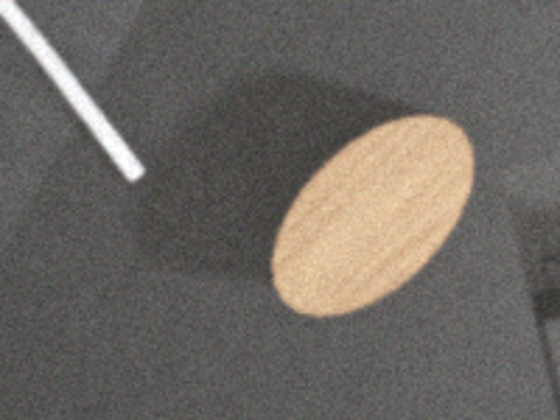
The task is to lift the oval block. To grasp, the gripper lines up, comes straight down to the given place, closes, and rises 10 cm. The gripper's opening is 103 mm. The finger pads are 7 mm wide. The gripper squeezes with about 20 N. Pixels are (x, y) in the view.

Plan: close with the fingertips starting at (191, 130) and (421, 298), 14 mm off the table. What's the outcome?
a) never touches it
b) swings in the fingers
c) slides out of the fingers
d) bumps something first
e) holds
e
